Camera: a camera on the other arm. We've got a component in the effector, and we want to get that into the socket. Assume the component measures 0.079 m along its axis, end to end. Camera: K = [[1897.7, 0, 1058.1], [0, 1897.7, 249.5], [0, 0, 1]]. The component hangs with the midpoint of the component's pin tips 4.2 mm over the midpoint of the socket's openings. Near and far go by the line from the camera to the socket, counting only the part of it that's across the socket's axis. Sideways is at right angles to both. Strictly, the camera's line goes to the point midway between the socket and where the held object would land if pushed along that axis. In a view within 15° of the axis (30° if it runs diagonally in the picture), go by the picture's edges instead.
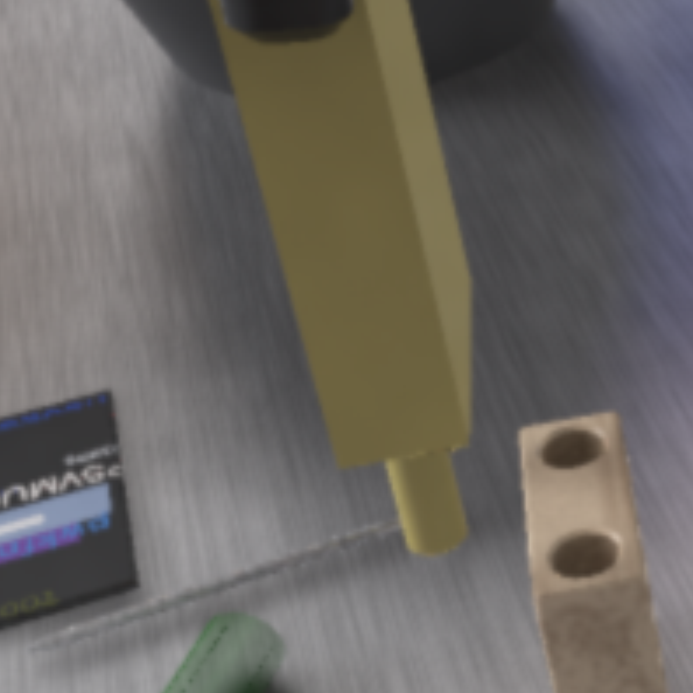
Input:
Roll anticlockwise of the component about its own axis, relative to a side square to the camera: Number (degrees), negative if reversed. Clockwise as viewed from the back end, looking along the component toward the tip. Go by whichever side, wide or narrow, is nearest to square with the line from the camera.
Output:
-8
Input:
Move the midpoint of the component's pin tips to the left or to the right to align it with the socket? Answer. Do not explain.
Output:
Right
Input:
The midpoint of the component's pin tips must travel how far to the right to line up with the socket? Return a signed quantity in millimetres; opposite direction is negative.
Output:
+13.3
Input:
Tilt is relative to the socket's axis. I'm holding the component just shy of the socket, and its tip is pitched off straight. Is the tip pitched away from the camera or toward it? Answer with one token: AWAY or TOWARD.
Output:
TOWARD
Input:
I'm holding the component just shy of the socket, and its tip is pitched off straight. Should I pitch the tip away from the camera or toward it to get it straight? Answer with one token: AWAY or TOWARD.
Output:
AWAY
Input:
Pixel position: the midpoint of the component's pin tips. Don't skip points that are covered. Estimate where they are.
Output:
(440, 490)
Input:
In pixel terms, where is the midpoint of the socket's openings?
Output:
(578, 497)
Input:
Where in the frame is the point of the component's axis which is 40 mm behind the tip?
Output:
(353, 138)
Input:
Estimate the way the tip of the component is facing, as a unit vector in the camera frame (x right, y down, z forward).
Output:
[0.05, 0.88, 0.47]
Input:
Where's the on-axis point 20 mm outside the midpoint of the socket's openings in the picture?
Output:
(548, 342)
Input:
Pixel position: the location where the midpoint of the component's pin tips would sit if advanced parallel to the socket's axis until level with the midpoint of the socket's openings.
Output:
(448, 522)
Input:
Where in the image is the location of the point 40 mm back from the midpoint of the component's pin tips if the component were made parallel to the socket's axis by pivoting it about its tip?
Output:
(357, 152)
